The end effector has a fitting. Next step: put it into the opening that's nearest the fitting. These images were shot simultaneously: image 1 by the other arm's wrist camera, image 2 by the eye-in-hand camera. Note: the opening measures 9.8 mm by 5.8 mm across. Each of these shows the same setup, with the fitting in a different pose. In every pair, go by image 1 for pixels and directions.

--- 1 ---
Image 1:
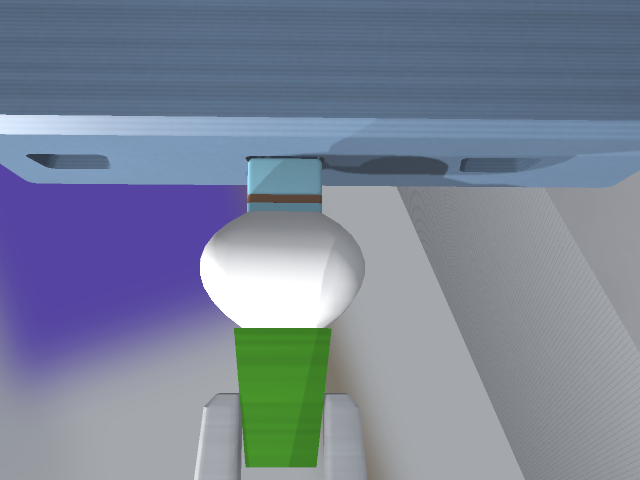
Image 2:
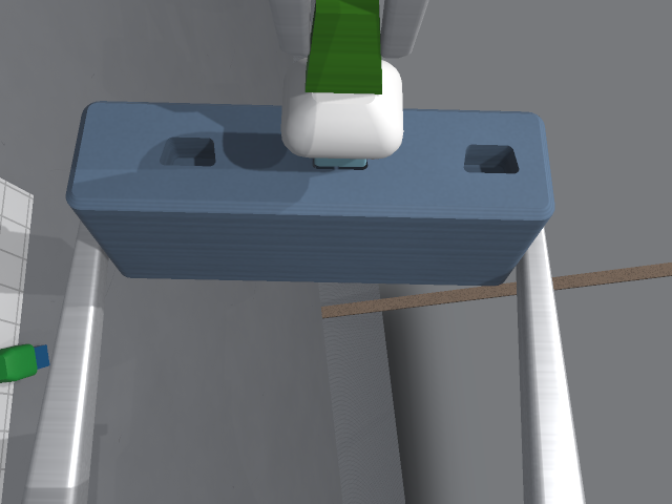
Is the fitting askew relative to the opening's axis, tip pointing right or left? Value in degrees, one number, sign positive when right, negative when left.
0.0
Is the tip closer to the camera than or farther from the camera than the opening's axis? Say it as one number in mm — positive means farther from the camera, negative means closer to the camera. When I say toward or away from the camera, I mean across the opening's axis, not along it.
0.0

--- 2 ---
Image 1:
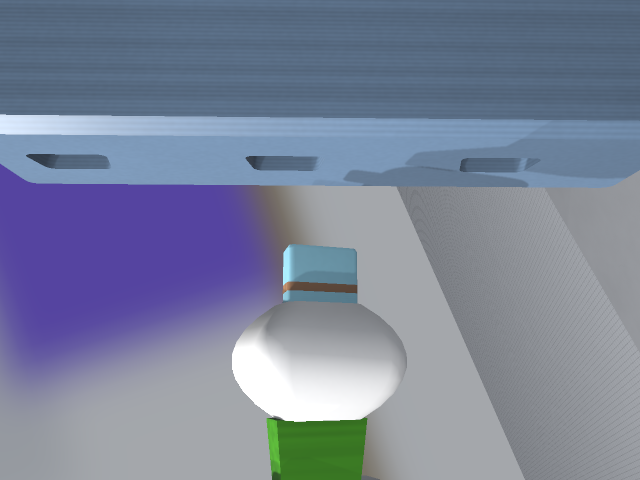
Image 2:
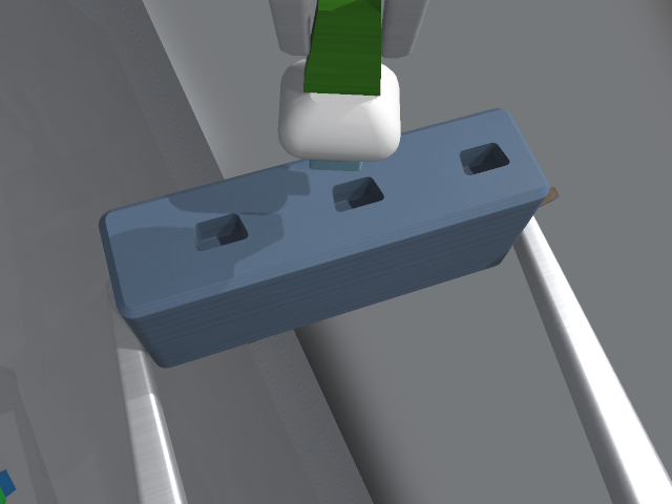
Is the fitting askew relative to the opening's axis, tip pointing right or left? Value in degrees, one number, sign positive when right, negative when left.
0.0
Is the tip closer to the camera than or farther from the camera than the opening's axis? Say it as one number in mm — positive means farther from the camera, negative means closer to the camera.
2.2
